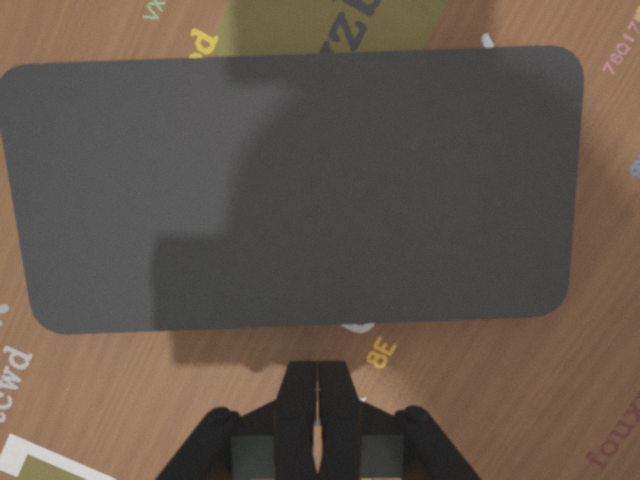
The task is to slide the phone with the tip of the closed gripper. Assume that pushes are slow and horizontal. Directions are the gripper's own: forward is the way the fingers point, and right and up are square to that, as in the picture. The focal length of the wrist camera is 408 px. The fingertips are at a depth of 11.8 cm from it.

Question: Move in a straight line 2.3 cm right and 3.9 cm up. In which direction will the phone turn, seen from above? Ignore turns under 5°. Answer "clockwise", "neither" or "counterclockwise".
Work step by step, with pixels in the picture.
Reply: The push goes from [317, 377] to [400, 243].
In the picture, it goes mostly up.
The center of mass is at [296, 197].
The push's line passes right of the center of mass.
Pushing up, right of the center of mass, turns it counterclockwise.
Answer: counterclockwise
